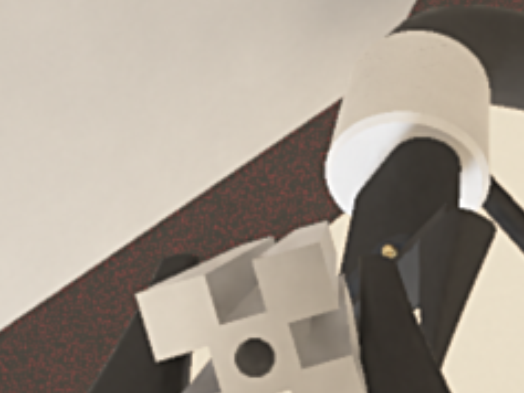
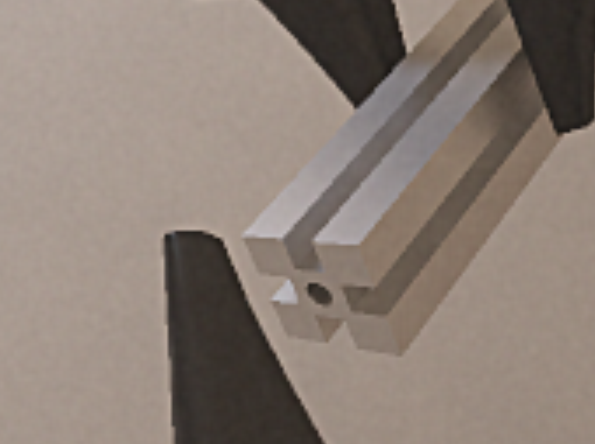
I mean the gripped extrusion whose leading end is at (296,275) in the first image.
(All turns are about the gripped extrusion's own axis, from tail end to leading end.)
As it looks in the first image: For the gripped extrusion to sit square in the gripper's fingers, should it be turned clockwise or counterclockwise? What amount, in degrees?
16° clockwise
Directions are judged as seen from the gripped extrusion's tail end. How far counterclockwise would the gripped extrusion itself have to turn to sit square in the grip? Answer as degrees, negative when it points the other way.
-16
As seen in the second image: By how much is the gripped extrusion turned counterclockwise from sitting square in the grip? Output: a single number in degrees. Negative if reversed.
-16
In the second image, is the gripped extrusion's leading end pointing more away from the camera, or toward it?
Toward
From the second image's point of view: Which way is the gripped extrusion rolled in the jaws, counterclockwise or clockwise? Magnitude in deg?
16° clockwise
